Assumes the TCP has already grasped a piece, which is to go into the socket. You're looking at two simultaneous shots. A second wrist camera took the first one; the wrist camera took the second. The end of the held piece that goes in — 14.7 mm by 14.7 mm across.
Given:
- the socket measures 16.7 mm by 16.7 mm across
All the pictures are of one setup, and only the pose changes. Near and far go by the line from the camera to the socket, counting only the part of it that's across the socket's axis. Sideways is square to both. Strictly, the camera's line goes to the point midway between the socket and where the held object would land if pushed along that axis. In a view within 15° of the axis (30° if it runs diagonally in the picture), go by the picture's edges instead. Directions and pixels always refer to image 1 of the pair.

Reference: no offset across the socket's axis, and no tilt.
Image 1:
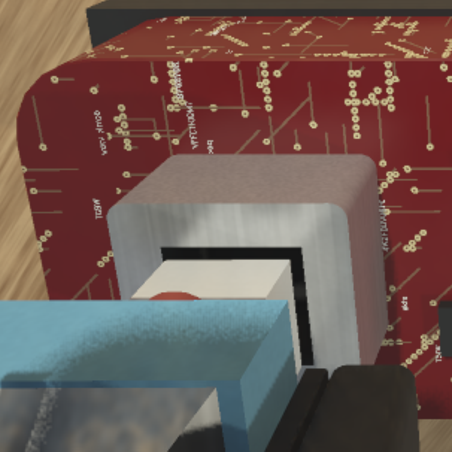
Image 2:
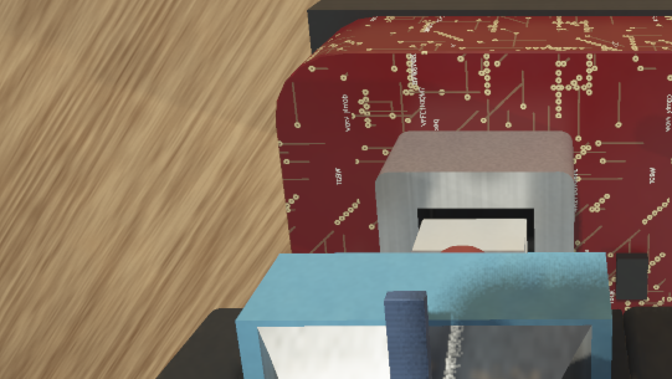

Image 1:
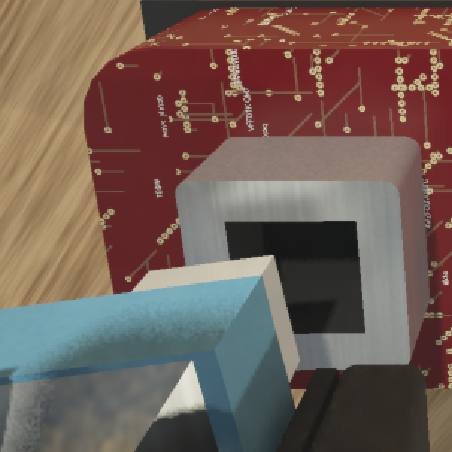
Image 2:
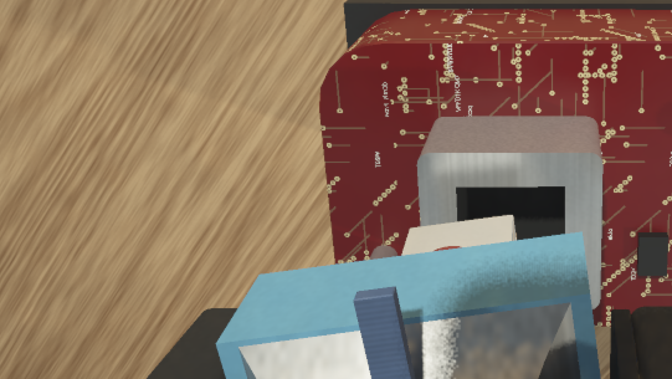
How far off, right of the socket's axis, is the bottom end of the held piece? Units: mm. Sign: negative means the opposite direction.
-4.7
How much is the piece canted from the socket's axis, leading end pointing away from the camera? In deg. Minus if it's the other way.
+2
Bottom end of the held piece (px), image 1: x=228, y=313
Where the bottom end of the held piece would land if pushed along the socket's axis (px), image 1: x=253, y=277
